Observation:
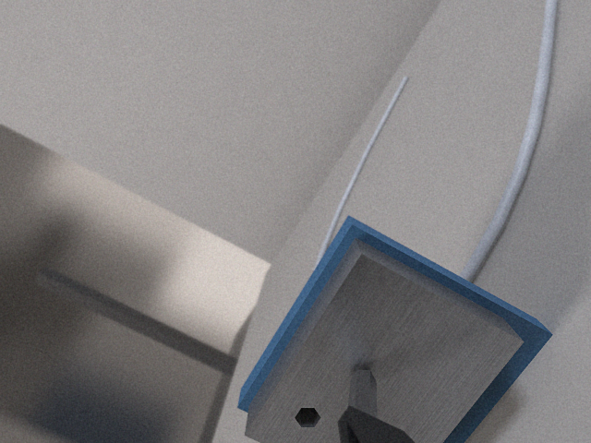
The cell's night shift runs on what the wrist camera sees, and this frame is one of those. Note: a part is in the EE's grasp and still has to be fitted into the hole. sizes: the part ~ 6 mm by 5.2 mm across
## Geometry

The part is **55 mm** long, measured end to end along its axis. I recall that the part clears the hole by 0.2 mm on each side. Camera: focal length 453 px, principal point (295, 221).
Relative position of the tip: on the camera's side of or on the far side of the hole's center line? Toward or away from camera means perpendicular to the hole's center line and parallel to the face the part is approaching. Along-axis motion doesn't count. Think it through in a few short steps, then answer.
Tip at (363, 379), hole at (307, 417)
Gap along the axis ≈ 1.9 mm
Pushed straight in, it lands at (362, 374)
Its miss has a component of 37.4 px towards the camera
Scale that way ≈ 3.49 px/mm
Offset = 37.4 / 3.49 = 10.7 mm
So: camera's side
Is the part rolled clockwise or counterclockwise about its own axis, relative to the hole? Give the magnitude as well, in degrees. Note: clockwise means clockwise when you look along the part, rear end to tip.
0 degrees
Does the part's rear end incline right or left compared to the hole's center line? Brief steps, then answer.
Tip at (363, 379)
10 mm back along its center line: (362, 401)
If it were straight, that would be at (369, 408)
The difference has a component of 6.5 px left
At about 4.71 px/mm, that's 6.5 / 4.71 = 1.4 mm
Its rear end leans asin(1.4 / 10) = 8° that way, so its tip points right
So: left
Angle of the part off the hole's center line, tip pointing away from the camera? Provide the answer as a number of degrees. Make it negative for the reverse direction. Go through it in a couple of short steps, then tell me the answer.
If it were straight, the part would be seen about 37° from end-on
It's seen about 26° from end-on
Its rear end leans 37 - 26 = 11° towards the camera, so its tip points away from the camera
So: 11
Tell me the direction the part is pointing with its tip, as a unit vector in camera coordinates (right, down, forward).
[0.17, -0.12, 0.98]
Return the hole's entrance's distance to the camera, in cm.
12.2 cm
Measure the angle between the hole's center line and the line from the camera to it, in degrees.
40 degrees
